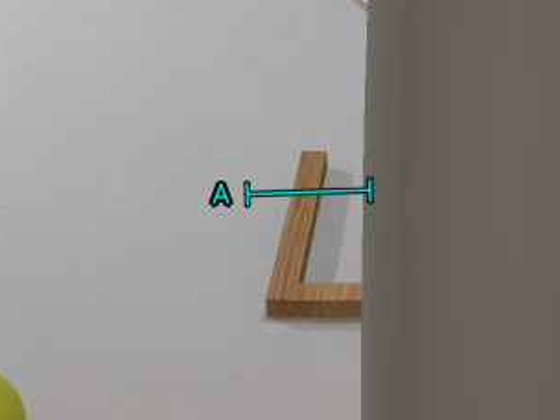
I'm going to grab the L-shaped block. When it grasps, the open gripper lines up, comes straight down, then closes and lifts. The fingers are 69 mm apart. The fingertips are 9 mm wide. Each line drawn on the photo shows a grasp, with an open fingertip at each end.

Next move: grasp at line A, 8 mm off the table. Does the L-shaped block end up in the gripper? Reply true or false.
true
